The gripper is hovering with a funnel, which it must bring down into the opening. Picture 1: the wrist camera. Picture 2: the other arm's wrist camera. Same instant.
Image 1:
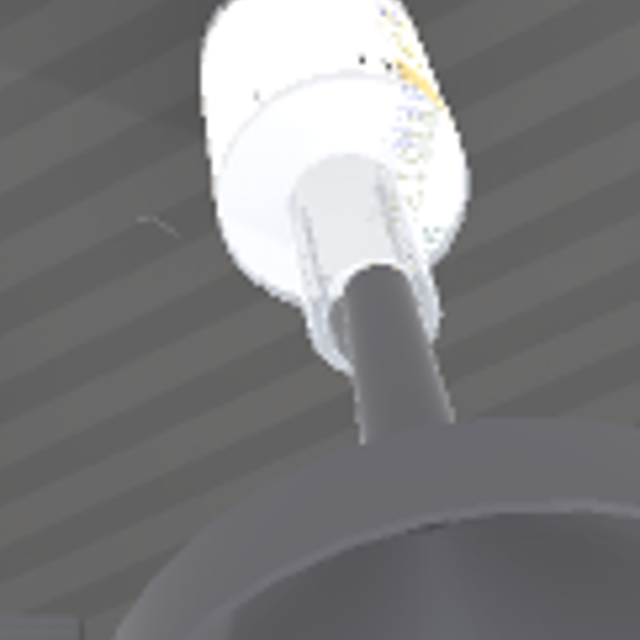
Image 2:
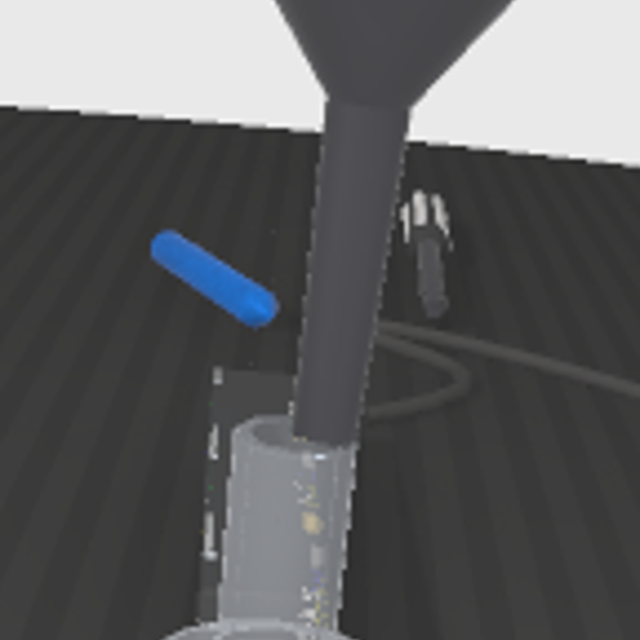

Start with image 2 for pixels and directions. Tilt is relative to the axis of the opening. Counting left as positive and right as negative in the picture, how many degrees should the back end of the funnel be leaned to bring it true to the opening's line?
2°
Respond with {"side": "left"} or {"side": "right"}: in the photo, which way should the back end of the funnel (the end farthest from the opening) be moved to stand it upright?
{"side": "left"}
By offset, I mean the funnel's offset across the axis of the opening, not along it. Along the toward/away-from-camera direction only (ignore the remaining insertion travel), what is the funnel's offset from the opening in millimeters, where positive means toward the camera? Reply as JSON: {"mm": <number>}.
{"mm": 1.6}
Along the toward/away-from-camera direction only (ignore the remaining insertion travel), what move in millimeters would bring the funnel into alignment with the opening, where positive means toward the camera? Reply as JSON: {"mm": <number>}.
{"mm": -1.6}
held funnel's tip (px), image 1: (377, 296)
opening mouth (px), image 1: (374, 322)
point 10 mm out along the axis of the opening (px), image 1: (386, 367)
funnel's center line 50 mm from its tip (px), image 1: (435, 556)
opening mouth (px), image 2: (295, 434)
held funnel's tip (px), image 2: (324, 433)
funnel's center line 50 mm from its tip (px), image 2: (380, 17)
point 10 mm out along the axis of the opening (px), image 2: (303, 355)
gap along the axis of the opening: 1.0 mm
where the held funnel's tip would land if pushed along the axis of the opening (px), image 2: (323, 442)
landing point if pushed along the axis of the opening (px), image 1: (376, 292)
